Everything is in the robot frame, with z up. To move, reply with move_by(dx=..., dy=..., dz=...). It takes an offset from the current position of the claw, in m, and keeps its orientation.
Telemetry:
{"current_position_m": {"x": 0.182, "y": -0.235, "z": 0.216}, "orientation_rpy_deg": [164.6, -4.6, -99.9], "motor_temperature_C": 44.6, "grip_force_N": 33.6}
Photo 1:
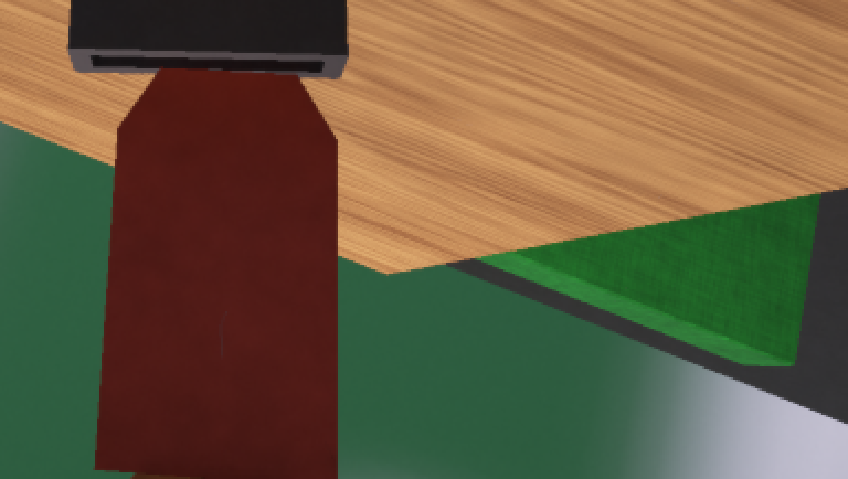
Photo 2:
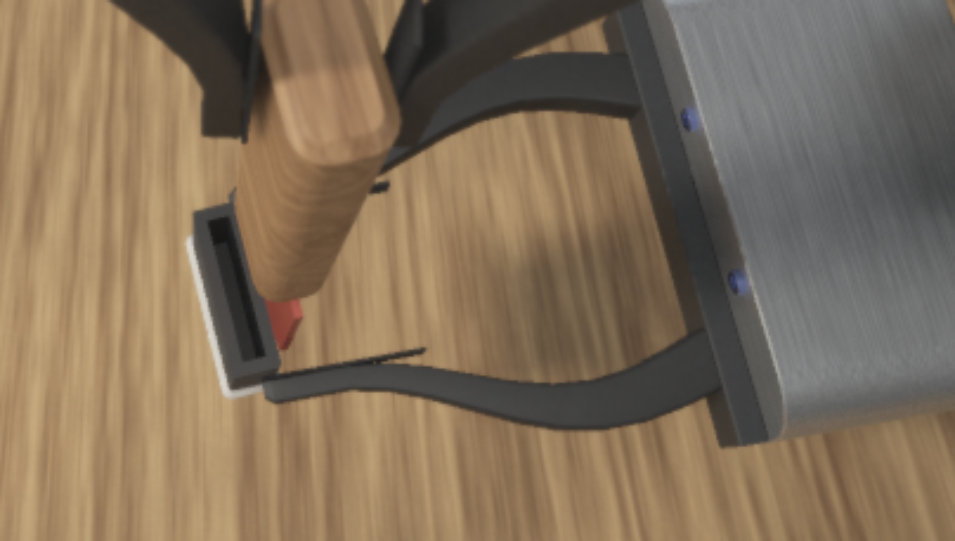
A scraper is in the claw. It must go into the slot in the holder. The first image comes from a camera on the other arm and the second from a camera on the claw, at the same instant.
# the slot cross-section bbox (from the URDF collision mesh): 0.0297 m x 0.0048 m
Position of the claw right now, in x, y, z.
{"x": 0.182, "y": -0.235, "z": 0.216}
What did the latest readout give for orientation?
[164.6, -4.6, -99.9]
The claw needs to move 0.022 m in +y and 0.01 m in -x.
move_by(dx=-0.010, dy=0.022, dz=0.000)
